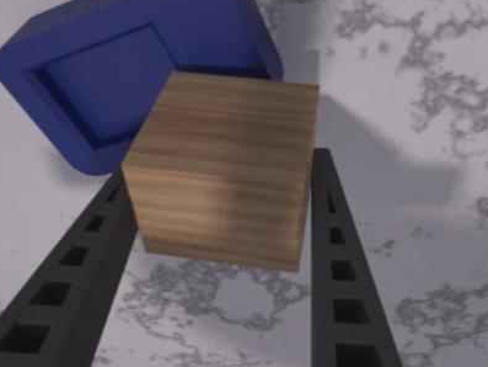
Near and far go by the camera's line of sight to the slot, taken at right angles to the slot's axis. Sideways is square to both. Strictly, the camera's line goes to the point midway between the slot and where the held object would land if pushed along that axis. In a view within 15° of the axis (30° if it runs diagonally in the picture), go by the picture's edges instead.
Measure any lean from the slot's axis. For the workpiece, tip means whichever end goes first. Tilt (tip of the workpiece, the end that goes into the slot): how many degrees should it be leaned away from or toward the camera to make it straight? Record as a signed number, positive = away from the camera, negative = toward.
5.1°
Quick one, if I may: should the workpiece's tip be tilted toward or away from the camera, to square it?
Away
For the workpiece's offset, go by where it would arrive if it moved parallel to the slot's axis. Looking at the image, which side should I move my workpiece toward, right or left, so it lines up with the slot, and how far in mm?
Left, 36.8 mm
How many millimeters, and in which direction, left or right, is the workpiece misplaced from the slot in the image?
36.8 mm, right
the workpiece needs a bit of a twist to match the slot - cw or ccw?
ccw
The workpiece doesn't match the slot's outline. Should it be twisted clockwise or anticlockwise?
anticlockwise
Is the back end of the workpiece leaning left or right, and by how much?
Left, 4.9°
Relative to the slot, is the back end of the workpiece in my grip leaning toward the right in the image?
No
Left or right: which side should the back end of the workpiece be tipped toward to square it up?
Right
